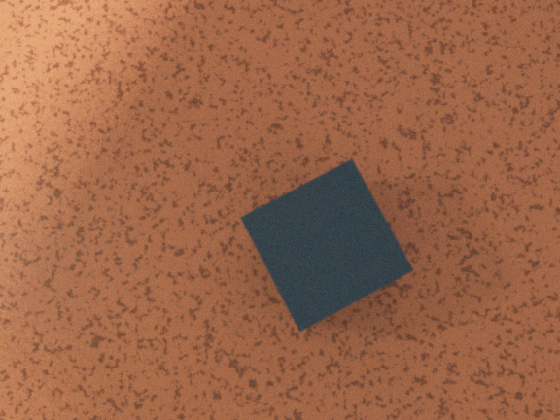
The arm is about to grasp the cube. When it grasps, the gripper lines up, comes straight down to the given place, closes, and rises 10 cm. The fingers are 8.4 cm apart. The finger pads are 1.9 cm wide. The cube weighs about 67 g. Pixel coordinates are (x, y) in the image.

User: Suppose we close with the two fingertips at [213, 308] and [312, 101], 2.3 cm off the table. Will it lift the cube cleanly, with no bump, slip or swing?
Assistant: No
